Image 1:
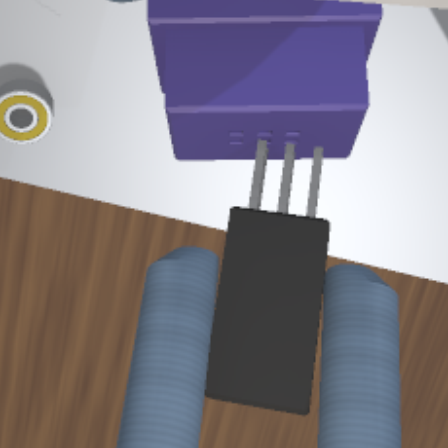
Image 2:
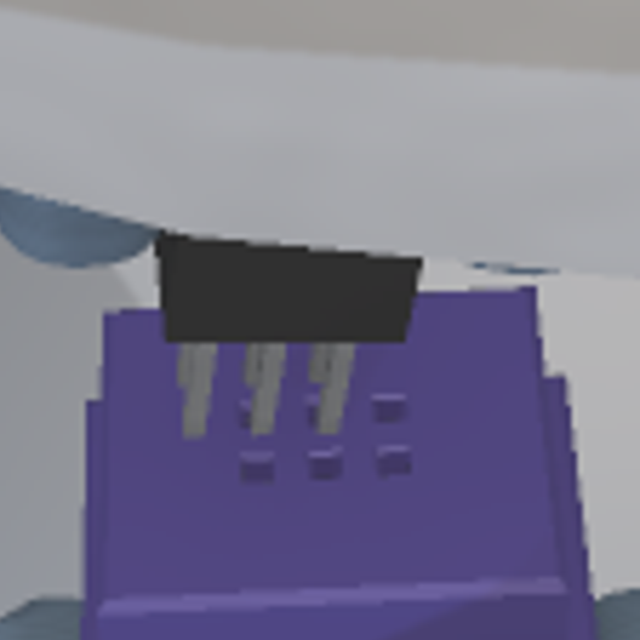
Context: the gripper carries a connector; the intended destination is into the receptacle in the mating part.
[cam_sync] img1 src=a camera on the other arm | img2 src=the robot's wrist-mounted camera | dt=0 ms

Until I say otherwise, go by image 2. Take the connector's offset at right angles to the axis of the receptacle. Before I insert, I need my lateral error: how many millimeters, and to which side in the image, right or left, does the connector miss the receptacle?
2.4 mm, left
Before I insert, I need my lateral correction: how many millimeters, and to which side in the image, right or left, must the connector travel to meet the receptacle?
2.4 mm, right
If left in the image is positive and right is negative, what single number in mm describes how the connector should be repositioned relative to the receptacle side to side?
-2.4 mm
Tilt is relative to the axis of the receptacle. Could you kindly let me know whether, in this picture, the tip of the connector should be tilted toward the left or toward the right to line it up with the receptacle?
The tip should be tilted toward the right.
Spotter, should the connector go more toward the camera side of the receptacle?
Yes
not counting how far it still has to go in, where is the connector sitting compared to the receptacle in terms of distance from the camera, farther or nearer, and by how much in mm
farther, 1.5 mm
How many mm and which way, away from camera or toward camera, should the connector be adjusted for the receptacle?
1.5 mm toward the camera.
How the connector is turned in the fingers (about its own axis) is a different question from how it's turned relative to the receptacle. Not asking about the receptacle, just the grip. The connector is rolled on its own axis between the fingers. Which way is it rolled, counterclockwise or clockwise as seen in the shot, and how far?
Counterclockwise, 4°
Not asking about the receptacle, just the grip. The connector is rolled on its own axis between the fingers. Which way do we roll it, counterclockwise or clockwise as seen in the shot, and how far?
Clockwise, 4°
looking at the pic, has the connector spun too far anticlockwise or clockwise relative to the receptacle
anticlockwise
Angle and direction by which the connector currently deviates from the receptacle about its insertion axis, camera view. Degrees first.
5° counterclockwise
